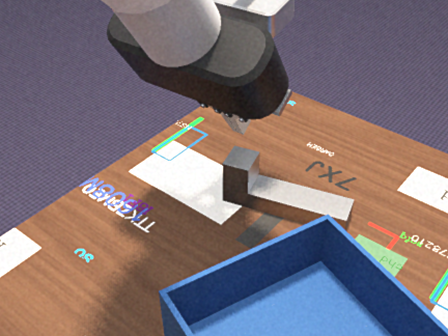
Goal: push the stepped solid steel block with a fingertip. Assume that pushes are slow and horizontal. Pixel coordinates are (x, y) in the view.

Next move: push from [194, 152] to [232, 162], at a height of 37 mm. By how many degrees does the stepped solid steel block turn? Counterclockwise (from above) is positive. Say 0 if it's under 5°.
0
